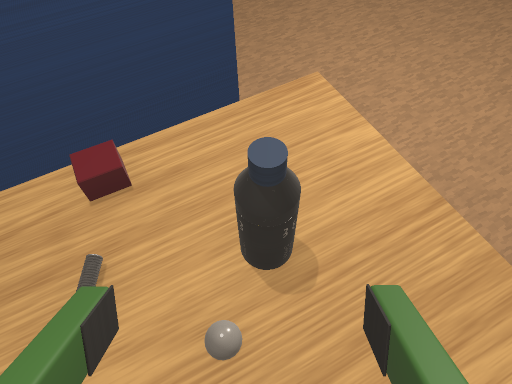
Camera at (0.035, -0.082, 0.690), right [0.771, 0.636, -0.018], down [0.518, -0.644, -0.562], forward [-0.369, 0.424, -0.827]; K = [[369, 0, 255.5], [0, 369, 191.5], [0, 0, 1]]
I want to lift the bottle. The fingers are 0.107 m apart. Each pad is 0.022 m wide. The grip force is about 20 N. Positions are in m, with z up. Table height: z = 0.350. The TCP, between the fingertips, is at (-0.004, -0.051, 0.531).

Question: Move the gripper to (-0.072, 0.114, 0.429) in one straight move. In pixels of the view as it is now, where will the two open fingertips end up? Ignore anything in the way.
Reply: (249, 154) and (365, 153)

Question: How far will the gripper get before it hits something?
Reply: About 0.163 m

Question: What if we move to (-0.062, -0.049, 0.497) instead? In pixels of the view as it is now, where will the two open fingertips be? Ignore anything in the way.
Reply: (75, 257) and (262, 256)

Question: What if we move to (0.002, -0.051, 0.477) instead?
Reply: (155, 344) and (351, 343)
